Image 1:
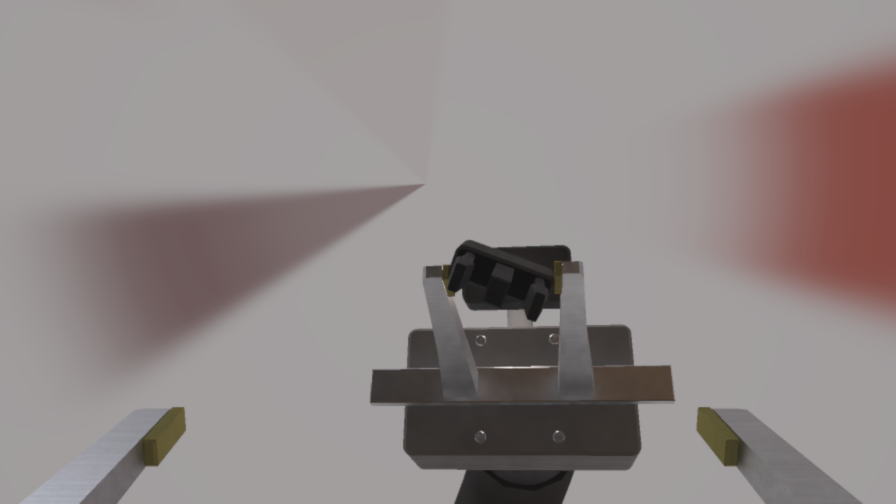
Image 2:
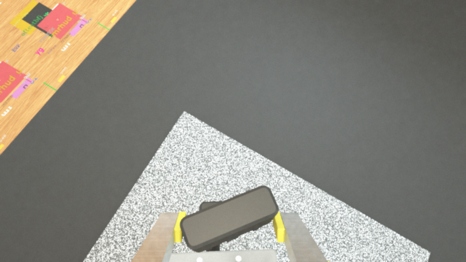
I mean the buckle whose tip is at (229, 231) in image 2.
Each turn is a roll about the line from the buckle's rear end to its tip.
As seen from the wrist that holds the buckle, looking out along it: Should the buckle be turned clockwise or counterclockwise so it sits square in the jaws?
Clockwise
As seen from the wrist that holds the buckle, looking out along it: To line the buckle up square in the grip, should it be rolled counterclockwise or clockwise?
Clockwise
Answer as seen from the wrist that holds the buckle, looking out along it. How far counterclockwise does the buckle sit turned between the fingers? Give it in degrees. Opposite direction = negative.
22
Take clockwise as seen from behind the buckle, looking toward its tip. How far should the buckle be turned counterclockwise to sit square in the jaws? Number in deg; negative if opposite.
-22
